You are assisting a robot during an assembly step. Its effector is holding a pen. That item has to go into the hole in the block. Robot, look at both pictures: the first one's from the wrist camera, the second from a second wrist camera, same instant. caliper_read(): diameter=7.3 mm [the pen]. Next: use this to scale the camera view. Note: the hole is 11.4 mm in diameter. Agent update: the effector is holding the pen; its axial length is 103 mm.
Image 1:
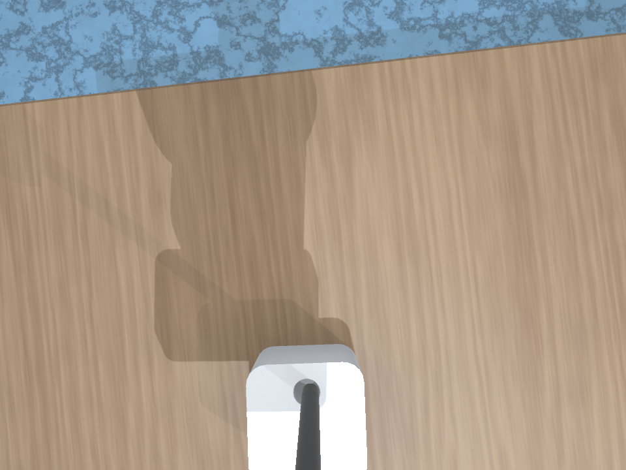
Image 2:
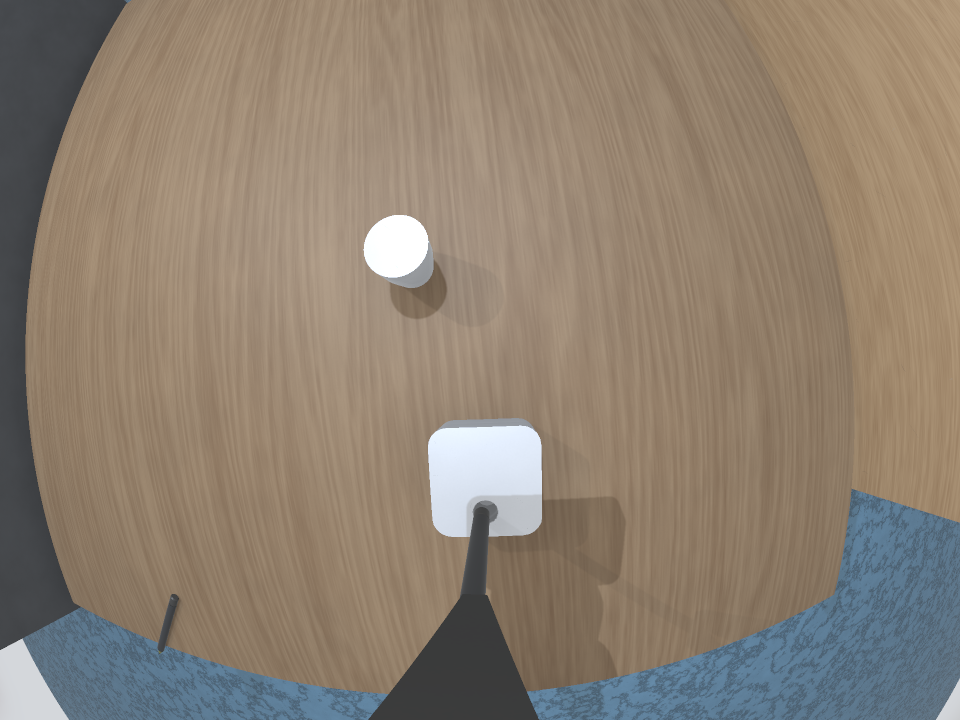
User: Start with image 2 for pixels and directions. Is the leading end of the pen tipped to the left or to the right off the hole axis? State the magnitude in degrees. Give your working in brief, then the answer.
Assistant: Leading end at (481, 513)
50 mm back along its center line: (476, 561)
If it were straight, that would be at (476, 562)
The difference has a component of 0.0 px to the left
At about 2.92 px/mm, that's 0.0 / 2.92 = 0.0 mm
Its back end leans asin(0.0 / 50) = 0° that way
Final answer: 0 degrees
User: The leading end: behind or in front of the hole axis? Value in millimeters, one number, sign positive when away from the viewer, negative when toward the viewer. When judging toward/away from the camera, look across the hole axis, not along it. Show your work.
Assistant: Image 2: leading end at (481, 513), hole at (485, 512)
Image 1: leading end at (310, 391), hole at (306, 392)
Let g be the gap along the axis, d the offset away from image 2's camera, and s the offset to the right in image 2
s ≈ -1.6 mm
In image 2 it looks 0.8 mm out along the axis: 0.34 g + 0.94 d + 0.01 s = 0.8
In image 1 it looks -0.7 mm out along the axis: 0.35 g - 0.94 d - 0.03 s = -0.7
Solving: g = 0.1 mm, d = 0.8 mm
Final answer: 0.8
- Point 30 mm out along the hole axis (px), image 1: (304, 423)
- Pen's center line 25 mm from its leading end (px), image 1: (309, 416)
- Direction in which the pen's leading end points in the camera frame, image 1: [0.01, 0.02, 1.00]
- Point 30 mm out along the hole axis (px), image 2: (483, 537)
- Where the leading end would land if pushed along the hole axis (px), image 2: (481, 513)
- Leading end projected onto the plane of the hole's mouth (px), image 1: (310, 390)
